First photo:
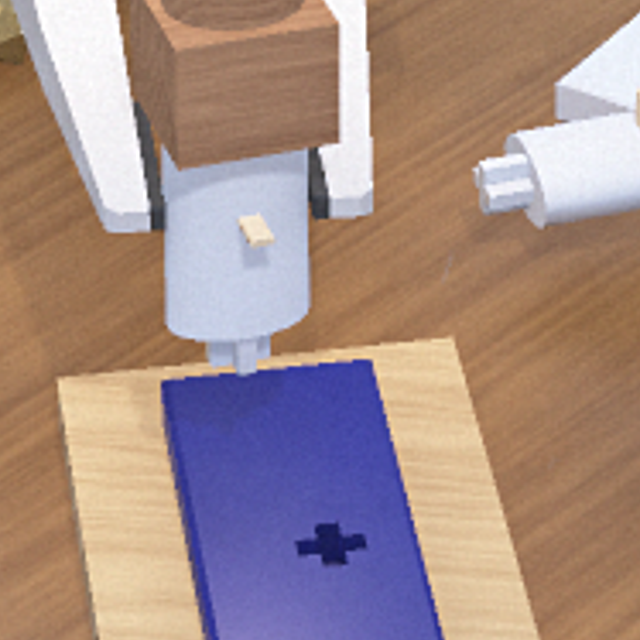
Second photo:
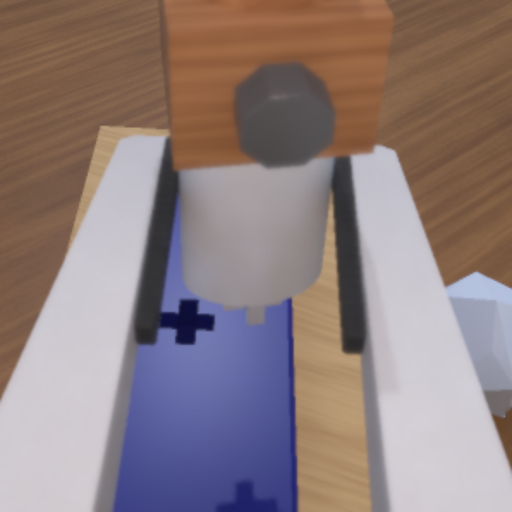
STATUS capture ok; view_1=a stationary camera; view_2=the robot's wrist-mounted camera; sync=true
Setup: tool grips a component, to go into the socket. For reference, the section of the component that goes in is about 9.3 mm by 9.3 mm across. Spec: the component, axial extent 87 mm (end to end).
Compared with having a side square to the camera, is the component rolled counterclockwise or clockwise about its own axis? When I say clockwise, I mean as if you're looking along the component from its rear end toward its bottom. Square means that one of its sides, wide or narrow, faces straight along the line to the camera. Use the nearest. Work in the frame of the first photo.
counterclockwise
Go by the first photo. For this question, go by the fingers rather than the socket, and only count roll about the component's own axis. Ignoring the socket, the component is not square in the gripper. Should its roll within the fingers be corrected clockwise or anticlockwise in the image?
Clockwise
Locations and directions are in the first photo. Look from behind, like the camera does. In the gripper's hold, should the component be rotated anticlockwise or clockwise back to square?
It should be rotated clockwise by 11 degrees.
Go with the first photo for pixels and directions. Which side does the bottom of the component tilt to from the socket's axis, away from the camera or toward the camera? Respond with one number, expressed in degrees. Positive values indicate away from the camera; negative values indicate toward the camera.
-2
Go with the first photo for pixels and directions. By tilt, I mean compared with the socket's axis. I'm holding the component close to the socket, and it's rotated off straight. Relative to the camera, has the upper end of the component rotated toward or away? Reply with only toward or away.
away
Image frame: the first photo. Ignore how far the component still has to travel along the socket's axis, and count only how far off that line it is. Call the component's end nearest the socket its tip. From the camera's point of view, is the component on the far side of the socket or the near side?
The far side
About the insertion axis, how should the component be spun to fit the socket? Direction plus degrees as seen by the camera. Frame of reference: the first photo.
CW 10°
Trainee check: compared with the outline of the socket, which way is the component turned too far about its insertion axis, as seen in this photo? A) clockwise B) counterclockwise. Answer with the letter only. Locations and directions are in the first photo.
B
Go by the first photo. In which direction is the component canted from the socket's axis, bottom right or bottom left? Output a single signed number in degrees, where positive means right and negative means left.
-1
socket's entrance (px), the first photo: [331, 544]
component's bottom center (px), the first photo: [238, 358]
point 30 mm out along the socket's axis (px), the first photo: [326, 381]
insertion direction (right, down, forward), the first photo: [0.05, 0.81, 0.58]
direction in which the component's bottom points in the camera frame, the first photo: [0.03, 0.84, 0.55]
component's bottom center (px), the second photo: [251, 301]
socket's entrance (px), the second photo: [187, 321]
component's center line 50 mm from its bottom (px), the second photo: [261, 43]
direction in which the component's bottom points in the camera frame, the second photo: [-0.03, 0.81, 0.58]
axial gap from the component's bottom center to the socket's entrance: 24.9 mm
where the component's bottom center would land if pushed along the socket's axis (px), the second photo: [243, 395]
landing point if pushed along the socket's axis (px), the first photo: [244, 492]
